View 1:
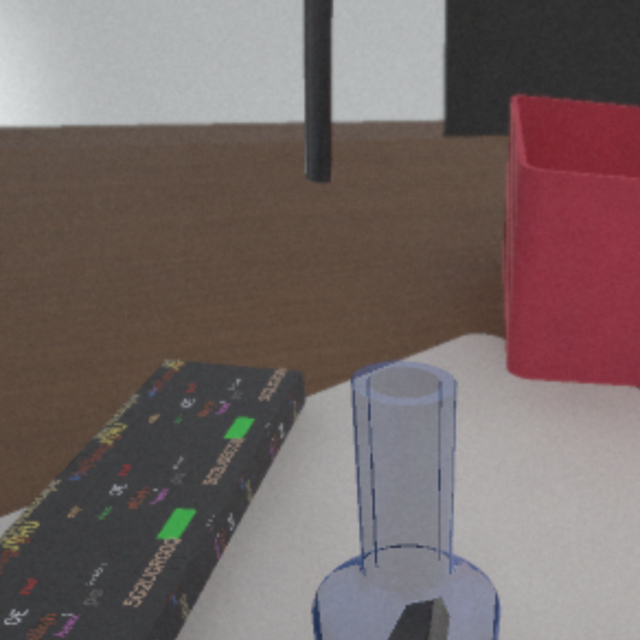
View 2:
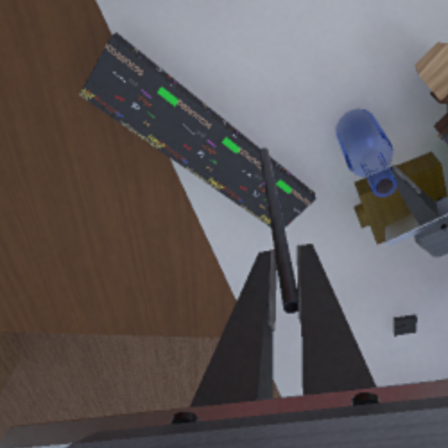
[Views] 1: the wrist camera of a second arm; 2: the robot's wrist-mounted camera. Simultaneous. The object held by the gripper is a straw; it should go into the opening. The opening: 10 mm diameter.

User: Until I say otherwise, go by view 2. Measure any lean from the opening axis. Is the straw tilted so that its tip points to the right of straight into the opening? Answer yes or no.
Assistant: no
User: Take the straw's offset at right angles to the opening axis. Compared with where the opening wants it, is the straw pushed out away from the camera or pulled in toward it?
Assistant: Pulled in
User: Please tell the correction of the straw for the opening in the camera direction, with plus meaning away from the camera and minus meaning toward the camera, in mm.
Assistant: +46 mm
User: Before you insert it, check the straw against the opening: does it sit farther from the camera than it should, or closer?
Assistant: Closer
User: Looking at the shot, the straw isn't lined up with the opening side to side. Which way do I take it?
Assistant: Right
